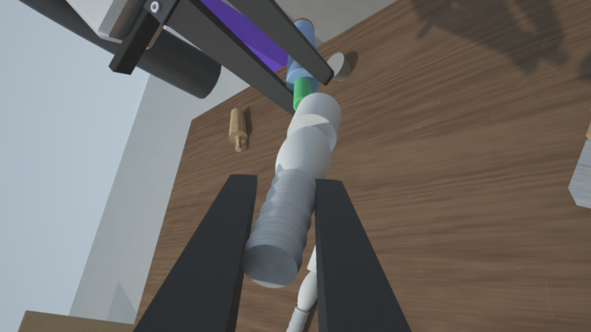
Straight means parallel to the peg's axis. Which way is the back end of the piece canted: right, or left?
It's canted left.
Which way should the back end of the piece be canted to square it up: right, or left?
It should be canted right.
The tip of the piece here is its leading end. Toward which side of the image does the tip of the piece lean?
Right
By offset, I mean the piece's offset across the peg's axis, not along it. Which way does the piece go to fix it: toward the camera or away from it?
Away from the camera, 1.8 mm.
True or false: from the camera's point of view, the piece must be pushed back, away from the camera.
True
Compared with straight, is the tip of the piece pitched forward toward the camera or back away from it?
The tip is pitched back away from the camera.
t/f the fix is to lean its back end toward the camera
false
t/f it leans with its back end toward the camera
true
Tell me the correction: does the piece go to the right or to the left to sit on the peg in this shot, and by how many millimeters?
To the left, 6.4 millimeters
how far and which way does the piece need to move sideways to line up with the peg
6.4 mm left
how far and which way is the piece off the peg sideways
6.4 mm right
